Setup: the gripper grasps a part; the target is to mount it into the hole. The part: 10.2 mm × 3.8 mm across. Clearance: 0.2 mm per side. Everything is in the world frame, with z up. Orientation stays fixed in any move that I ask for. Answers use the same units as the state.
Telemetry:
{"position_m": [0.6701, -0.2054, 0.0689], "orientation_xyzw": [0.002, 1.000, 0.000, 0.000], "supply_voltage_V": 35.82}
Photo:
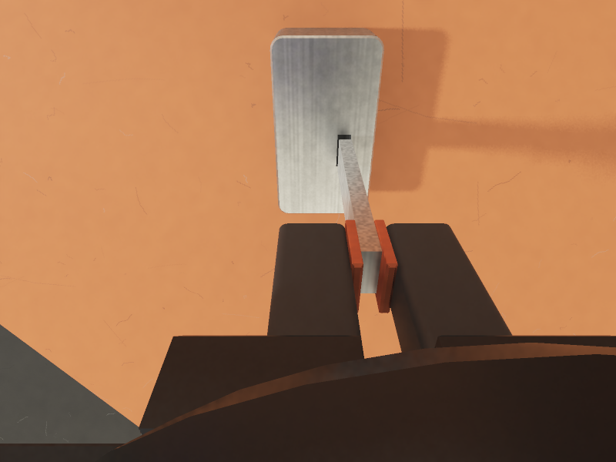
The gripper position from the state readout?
[0.6701, -0.2054, 0.0689]
